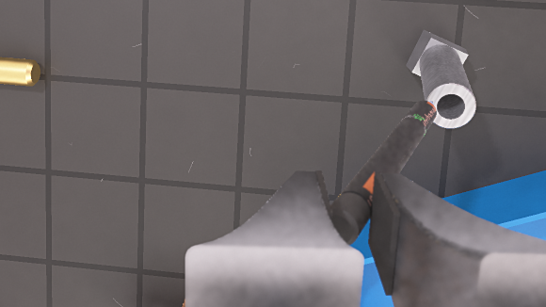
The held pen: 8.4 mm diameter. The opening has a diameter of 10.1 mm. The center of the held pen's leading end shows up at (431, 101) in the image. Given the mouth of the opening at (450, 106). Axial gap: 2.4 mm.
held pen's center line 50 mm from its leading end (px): (400, 144)
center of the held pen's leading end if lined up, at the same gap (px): (451, 109)
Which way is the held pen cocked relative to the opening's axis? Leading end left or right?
right
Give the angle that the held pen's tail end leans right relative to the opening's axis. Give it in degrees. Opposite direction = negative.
-12
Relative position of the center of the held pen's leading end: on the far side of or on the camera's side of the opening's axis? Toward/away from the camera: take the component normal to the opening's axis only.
camera's side
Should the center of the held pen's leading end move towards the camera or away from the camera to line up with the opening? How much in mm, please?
away, 4.2 mm
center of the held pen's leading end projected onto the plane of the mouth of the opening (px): (431, 99)
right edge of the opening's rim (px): (464, 104)
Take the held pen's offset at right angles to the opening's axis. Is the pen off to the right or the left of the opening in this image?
The left
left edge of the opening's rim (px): (436, 109)
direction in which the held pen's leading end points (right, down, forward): [0.42, -0.22, 0.88]
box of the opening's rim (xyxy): [436, 93, 465, 119]
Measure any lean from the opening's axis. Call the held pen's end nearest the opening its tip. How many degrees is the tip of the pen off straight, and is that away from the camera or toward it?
10°, away from the camera
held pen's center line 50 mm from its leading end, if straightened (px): (443, 165)
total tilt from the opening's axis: 15°
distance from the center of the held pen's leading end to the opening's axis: 7.5 mm
